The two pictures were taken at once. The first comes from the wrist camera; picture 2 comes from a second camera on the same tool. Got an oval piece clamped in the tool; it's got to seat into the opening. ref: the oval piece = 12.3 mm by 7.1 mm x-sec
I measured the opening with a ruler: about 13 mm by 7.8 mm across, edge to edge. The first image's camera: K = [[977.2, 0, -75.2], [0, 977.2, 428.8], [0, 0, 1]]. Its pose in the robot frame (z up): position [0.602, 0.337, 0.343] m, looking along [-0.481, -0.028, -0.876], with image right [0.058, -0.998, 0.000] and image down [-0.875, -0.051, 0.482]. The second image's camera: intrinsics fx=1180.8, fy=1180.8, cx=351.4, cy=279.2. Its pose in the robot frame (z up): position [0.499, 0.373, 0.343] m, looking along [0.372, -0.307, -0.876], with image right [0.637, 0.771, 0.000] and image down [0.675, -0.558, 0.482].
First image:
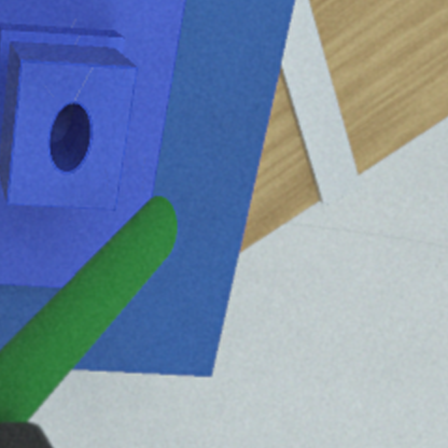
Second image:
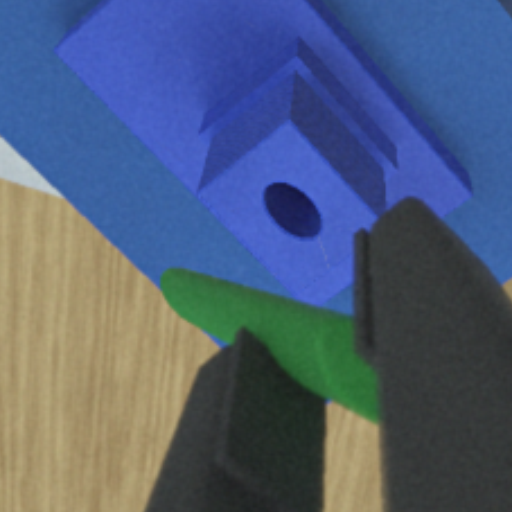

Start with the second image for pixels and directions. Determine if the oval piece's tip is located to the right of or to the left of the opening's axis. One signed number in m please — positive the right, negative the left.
-0.014
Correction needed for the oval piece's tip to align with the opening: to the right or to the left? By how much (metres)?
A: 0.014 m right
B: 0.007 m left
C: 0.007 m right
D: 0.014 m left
A
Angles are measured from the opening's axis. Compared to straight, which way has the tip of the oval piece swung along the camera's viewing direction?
Away from the camera
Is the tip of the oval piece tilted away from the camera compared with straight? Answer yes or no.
yes
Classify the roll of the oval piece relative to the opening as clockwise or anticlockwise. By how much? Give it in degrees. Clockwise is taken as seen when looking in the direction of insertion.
anticlockwise, 3°
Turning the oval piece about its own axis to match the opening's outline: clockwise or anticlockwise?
clockwise
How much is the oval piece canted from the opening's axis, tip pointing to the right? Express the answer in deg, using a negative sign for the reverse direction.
-12
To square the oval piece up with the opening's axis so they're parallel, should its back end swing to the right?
no
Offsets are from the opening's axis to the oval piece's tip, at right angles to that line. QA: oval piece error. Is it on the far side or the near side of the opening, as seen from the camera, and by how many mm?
Far side, 4 mm
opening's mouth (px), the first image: (70, 138)
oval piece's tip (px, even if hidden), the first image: (157, 229)
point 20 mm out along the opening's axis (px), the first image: (85, 163)
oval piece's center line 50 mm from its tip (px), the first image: (36, 362)
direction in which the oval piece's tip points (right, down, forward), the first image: [0.50, -0.50, 0.71]
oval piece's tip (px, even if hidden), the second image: (191, 297)
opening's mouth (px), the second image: (292, 211)
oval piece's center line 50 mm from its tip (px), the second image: (261, 326)
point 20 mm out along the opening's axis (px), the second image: (287, 264)
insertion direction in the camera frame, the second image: [0.00, -0.48, 0.88]
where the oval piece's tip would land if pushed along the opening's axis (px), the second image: (210, 219)
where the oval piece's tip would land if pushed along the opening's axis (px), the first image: (127, 185)
